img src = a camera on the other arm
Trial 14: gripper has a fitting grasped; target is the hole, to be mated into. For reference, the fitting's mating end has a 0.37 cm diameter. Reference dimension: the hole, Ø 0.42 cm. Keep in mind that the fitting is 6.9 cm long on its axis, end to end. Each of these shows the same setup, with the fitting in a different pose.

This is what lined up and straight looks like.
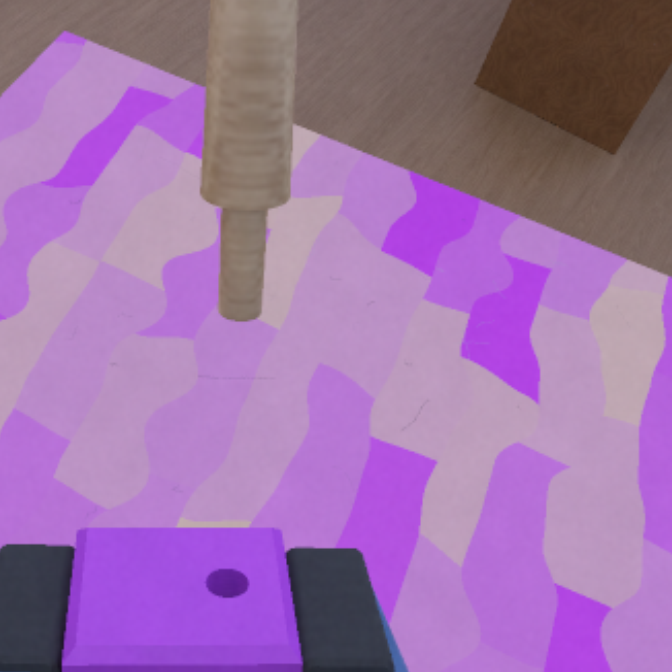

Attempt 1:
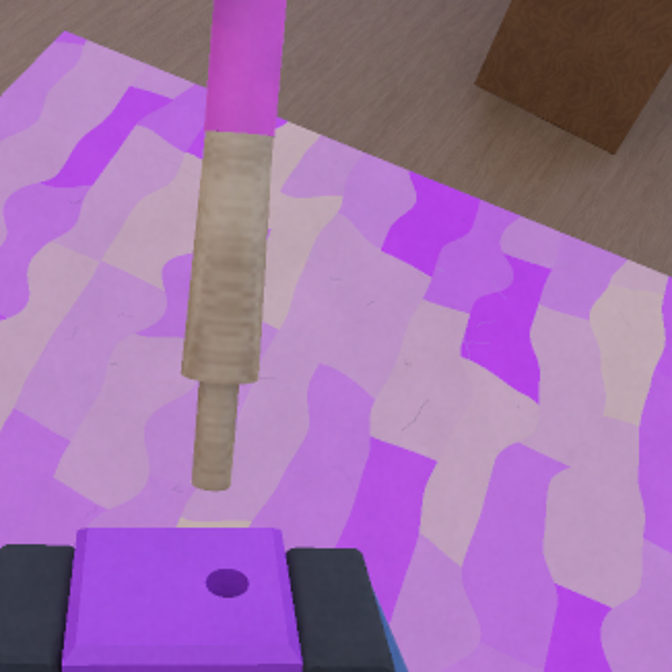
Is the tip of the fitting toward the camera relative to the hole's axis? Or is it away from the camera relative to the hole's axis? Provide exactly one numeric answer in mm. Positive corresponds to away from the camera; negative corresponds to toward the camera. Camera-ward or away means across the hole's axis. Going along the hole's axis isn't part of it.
1

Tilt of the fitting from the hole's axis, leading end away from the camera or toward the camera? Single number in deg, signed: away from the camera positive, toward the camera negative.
-19

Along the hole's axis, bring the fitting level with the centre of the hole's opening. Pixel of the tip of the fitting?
x=207, y=577

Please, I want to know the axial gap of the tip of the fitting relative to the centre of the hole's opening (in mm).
11 mm

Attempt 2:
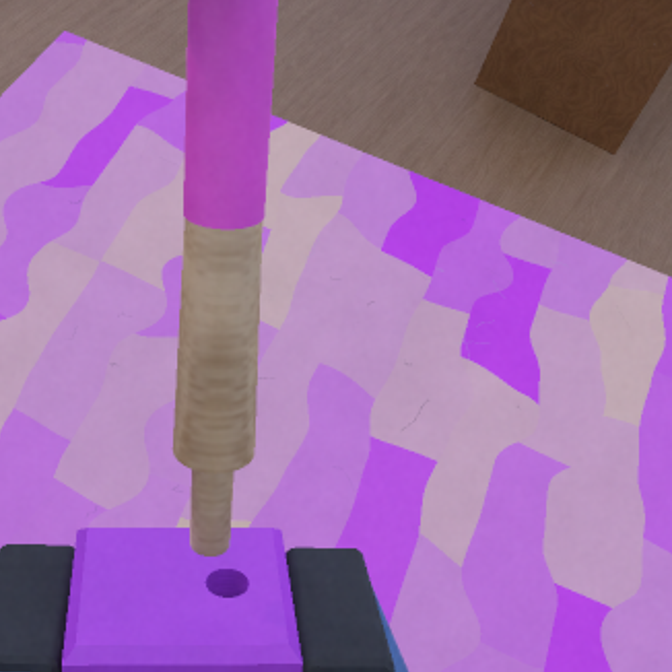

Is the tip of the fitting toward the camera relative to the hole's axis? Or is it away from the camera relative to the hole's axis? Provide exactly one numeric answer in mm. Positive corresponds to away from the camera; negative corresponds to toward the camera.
-3

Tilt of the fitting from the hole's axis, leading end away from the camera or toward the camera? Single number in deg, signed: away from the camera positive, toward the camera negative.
0

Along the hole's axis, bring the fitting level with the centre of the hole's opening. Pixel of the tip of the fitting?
x=207, y=604

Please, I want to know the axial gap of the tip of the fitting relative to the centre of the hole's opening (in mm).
7 mm

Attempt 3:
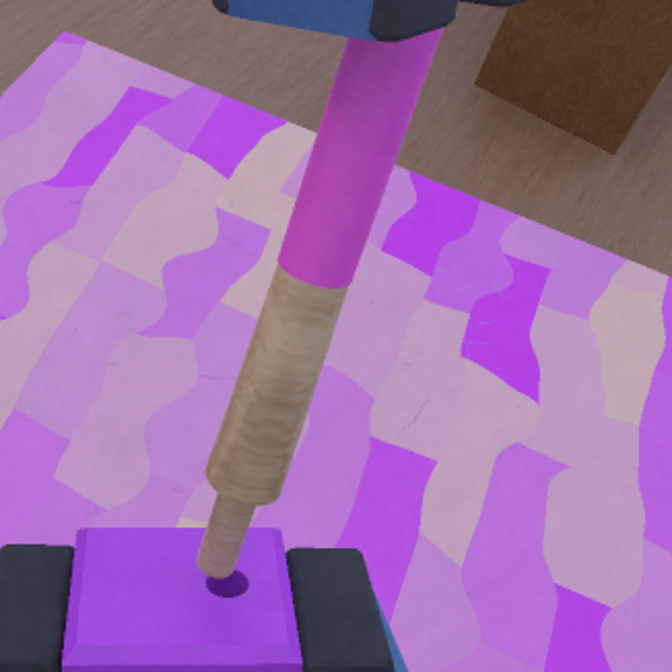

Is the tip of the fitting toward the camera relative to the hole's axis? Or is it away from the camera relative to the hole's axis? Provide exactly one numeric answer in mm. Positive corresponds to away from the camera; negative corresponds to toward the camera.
-1

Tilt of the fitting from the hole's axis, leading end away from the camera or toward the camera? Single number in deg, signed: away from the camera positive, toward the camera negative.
1

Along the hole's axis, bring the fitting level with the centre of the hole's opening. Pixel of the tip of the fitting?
x=213, y=589

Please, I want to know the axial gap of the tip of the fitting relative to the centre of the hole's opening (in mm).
3 mm

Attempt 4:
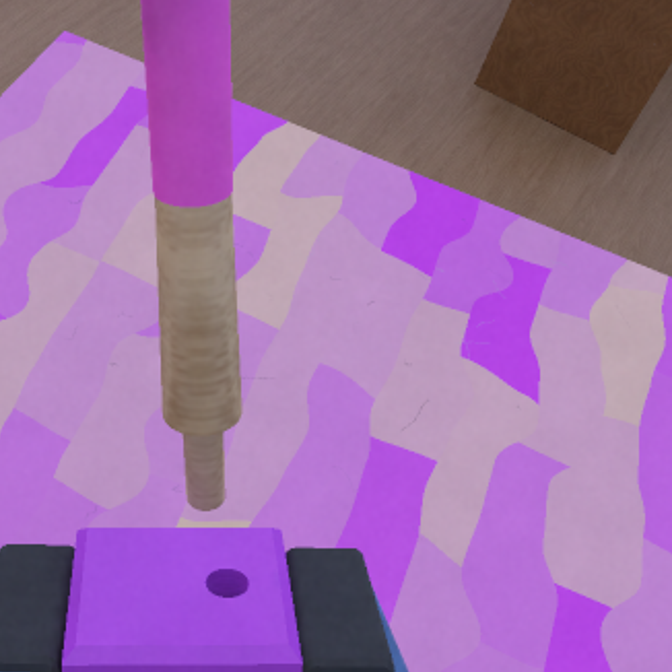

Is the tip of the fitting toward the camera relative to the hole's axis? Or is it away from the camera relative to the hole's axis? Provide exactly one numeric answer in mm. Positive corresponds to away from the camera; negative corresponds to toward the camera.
2

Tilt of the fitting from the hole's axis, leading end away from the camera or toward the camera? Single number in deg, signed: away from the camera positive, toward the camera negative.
6

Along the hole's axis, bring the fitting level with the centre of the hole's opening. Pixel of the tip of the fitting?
x=203, y=570

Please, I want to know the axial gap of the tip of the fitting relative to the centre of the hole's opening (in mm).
9 mm

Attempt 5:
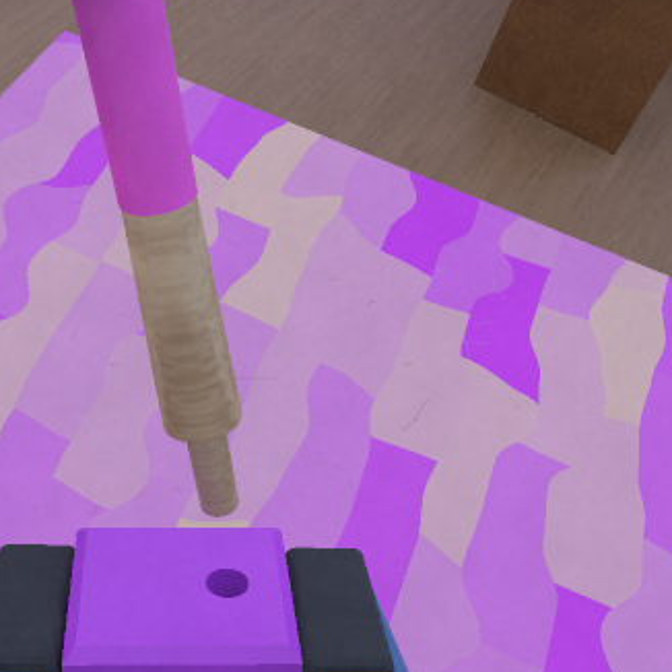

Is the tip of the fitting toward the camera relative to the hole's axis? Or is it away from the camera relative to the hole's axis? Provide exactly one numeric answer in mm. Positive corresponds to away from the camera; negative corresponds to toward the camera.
1

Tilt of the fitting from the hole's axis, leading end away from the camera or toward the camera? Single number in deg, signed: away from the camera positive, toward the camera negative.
6

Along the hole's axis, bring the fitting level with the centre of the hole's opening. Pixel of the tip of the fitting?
x=217, y=576

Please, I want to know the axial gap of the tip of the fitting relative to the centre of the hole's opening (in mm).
9 mm

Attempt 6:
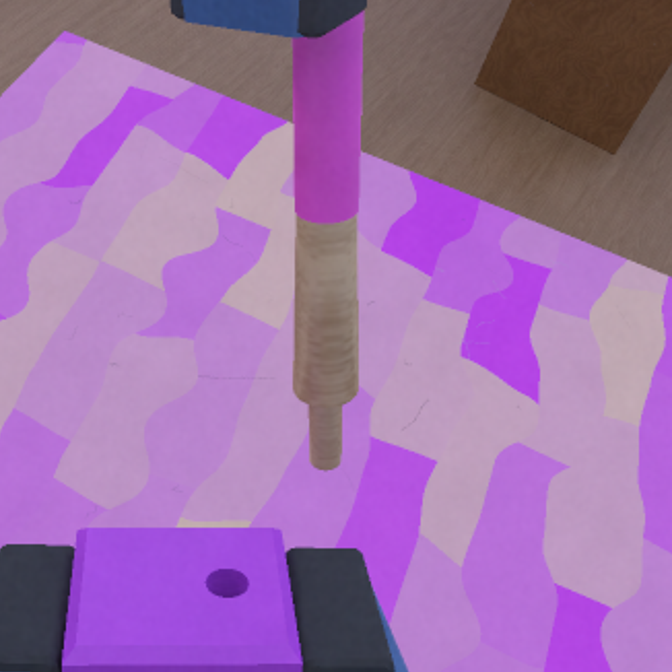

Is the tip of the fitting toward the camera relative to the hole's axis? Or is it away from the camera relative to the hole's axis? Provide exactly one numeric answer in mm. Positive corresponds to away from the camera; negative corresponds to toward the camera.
22

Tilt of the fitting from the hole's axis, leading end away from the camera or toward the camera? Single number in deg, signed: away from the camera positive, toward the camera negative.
6

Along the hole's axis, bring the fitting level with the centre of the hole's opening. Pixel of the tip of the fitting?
x=324, y=463

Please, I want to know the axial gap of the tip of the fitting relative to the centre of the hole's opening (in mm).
0 mm

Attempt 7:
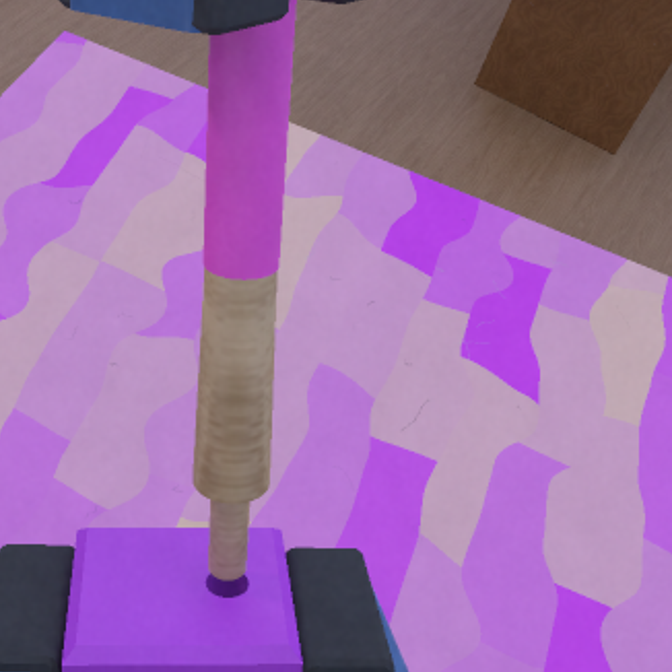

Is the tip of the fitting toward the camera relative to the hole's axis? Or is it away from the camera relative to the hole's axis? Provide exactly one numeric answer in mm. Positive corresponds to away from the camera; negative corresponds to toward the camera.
0

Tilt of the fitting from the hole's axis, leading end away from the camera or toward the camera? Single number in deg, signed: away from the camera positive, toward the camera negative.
0

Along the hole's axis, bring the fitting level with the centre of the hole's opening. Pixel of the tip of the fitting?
x=226, y=582

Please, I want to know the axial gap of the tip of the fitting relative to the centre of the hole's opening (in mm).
2 mm
